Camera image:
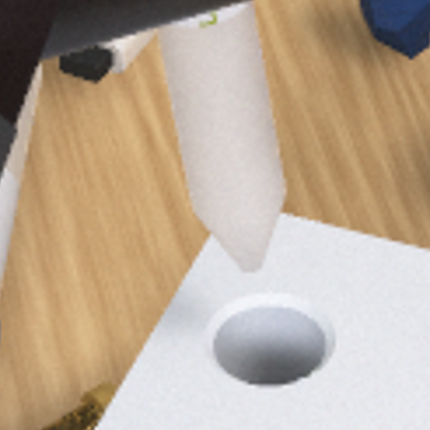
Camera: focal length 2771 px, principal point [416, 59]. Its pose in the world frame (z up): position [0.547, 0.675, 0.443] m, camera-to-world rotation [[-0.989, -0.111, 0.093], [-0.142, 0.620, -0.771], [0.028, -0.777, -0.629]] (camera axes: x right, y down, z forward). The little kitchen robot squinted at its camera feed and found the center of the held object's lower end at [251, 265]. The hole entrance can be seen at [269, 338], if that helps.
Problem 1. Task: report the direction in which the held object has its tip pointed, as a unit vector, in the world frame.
[-0.16, 0.08, -0.98]

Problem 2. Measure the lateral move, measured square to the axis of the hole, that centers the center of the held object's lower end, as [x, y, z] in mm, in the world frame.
[-3.5, 1.9, 0.0]

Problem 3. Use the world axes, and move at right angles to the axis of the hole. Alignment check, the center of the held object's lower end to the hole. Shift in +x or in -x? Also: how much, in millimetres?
3.5 mm -x

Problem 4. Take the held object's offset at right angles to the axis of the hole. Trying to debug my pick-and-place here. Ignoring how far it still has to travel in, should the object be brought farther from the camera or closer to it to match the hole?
Closer

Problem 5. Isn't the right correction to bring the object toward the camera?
Yes

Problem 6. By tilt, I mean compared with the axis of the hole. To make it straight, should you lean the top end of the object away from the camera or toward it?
toward

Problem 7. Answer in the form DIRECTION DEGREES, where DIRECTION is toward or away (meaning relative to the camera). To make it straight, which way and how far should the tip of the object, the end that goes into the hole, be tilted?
away 7

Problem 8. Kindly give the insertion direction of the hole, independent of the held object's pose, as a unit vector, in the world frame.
[0.00, 0.00, -1.00]

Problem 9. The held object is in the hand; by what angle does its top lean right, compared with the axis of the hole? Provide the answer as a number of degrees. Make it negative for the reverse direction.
-8

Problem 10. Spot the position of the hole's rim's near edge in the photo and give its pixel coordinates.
[270, 379]

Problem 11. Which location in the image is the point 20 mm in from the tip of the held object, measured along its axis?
[233, 170]

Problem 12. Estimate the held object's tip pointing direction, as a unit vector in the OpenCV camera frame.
[0.12, 0.83, 0.54]

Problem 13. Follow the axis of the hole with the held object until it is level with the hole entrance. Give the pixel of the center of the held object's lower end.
[252, 328]

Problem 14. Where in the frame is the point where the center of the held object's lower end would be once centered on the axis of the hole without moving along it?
[269, 275]

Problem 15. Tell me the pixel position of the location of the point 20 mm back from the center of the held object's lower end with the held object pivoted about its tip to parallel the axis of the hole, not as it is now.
[250, 177]
